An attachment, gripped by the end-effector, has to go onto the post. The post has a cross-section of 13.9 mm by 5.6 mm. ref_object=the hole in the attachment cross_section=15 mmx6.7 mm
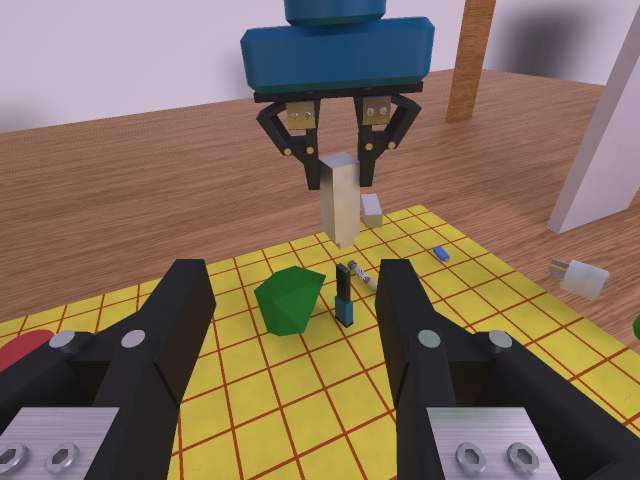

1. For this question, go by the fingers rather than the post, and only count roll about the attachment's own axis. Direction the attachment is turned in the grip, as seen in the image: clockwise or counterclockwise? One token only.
counterclockwise
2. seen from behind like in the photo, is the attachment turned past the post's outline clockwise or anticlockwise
clockwise
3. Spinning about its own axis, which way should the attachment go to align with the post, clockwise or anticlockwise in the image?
It should go anticlockwise.
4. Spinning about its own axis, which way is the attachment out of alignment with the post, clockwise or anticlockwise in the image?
It's out clockwise.
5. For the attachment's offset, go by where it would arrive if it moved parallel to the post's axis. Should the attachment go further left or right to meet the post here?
right
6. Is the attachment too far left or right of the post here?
left
